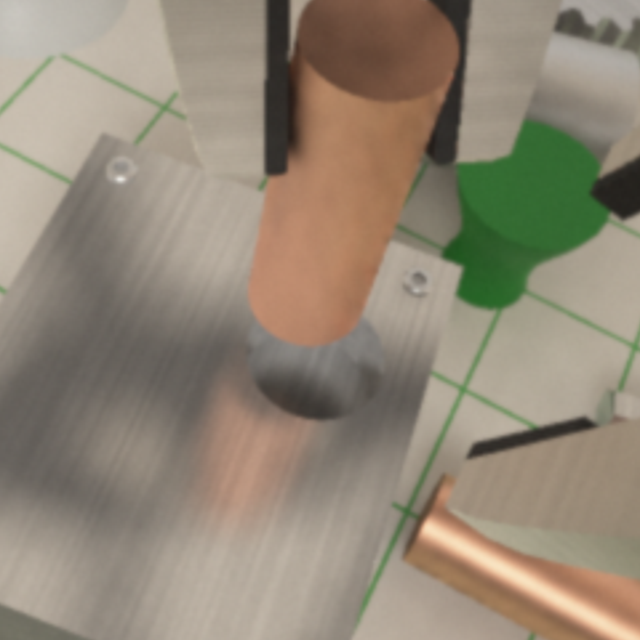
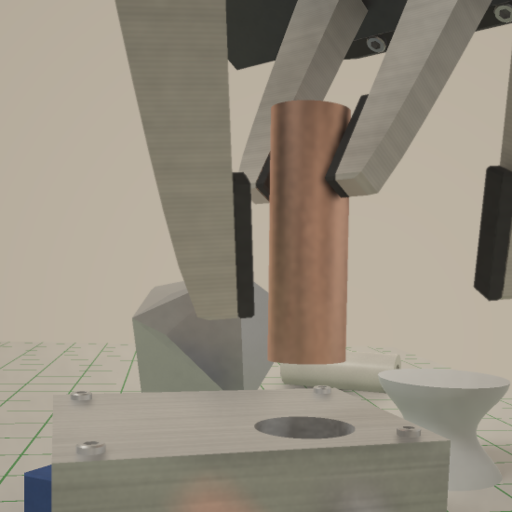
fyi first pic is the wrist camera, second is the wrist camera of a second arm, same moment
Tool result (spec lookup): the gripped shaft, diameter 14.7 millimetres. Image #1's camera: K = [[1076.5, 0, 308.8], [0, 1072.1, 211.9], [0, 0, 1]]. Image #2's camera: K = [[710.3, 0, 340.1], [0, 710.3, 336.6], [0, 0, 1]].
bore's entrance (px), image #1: [316, 354]
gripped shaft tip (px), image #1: [306, 293]
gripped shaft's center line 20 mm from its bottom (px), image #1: [332, 203]
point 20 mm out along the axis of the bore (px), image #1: [345, 278]
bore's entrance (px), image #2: [304, 426]
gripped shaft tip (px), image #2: [306, 360]
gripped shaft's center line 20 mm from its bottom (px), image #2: [308, 253]
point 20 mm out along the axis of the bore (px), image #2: [308, 318]
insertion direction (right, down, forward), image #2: [-0.04, 1.00, 0.09]
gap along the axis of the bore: 11.9 mm
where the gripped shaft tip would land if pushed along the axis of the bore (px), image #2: [304, 422]
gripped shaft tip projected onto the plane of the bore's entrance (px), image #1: [292, 337]
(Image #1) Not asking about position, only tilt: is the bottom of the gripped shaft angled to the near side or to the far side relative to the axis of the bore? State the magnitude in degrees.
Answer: 1° to the far side
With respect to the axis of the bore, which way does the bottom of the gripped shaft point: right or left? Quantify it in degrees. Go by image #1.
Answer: 1° right
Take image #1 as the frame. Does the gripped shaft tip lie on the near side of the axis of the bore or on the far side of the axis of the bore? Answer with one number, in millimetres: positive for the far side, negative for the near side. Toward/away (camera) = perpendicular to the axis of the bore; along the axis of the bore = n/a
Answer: 1.3
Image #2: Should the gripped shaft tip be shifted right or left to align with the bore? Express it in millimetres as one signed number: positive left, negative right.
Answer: -0.1
